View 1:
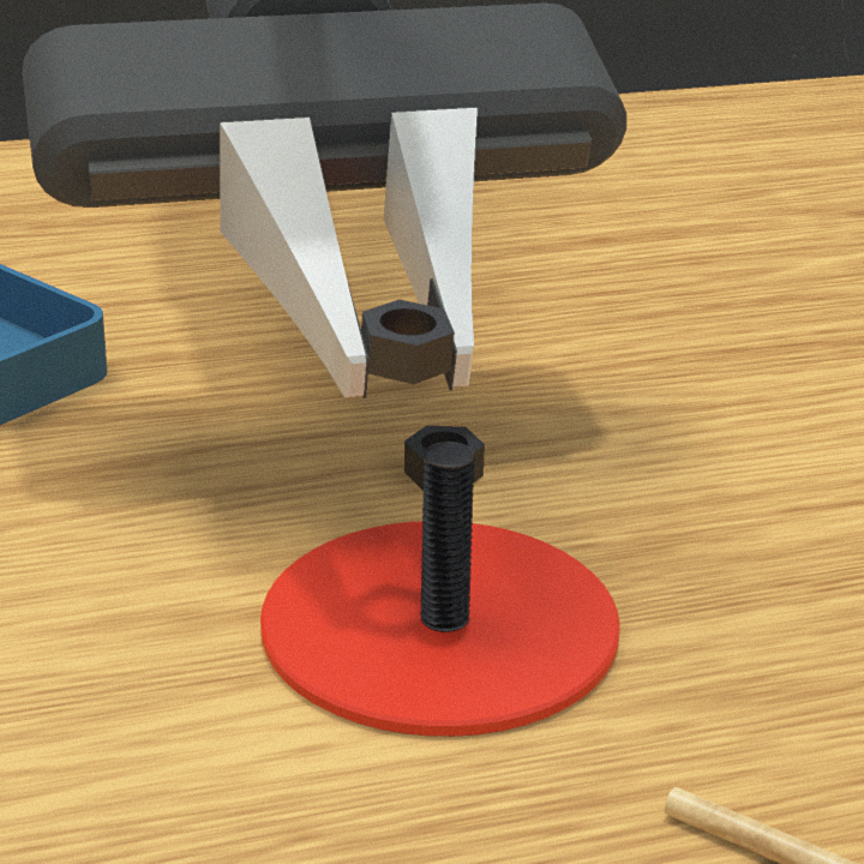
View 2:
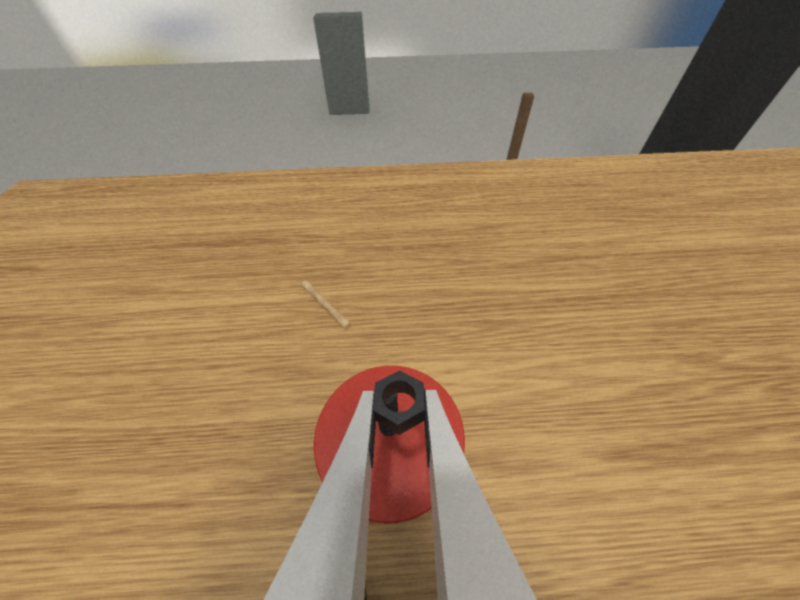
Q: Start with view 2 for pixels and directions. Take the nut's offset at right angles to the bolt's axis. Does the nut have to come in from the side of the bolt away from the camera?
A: No
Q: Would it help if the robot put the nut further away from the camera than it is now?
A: Yes
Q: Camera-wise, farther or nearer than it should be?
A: Nearer
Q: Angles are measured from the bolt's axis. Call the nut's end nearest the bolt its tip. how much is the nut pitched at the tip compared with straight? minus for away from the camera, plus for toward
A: +3.7°
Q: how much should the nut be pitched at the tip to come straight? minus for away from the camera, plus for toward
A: -3.7°
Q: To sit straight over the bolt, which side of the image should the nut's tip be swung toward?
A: Left
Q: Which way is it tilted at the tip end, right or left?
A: right
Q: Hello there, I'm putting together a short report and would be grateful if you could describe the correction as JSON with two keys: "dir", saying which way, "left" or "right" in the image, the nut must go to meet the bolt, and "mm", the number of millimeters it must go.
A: {"dir": "left", "mm": 6.1}
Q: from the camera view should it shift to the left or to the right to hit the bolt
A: to the left
